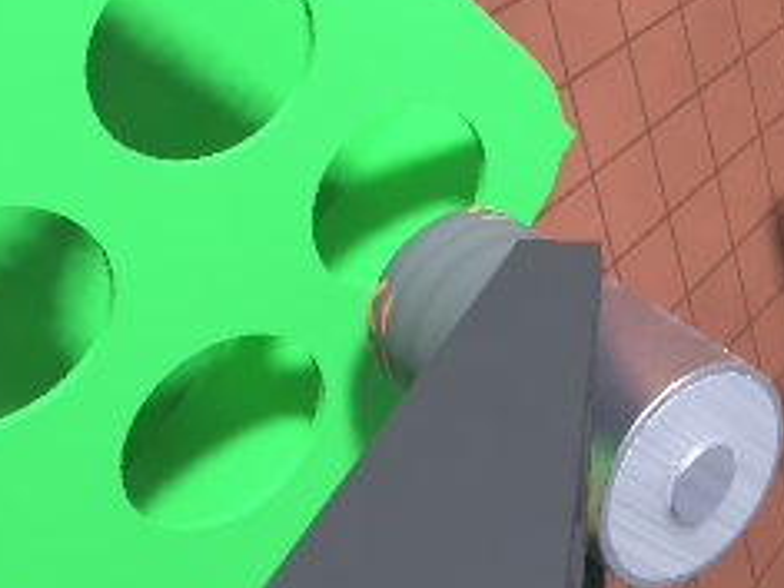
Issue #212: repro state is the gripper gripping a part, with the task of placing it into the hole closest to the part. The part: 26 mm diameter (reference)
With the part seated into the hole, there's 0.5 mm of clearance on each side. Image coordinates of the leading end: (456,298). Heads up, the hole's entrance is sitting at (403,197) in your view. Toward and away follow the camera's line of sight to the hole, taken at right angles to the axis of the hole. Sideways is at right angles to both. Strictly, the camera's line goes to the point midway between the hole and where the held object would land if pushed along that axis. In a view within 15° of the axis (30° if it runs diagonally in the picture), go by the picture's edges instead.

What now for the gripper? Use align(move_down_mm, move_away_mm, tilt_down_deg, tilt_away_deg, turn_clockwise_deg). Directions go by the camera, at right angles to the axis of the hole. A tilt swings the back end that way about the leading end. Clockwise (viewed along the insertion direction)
align(-6.9, -7.8, -1, 4, 0)
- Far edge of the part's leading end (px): (515,337)
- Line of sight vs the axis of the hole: 40°
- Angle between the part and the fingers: 44°
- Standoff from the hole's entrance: 11.5 mm
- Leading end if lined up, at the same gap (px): (452,229)
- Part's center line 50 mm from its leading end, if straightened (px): (717,484)
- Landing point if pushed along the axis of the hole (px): (408,264)
